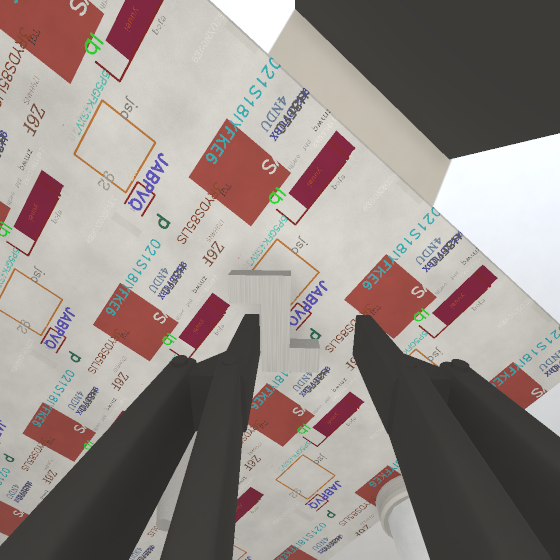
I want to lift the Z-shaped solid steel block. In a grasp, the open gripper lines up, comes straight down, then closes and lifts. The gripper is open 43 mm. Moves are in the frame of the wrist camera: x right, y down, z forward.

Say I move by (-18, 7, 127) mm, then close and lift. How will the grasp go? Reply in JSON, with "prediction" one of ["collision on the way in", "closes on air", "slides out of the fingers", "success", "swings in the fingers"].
{"prediction": "success"}

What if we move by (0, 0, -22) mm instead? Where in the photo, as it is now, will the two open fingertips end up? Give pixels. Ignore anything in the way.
(255, 345) and (369, 347)

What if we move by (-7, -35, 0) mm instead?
(244, 258) and (338, 259)

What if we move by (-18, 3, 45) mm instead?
(236, 325) and (306, 326)

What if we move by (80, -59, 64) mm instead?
(382, 230) and (445, 230)
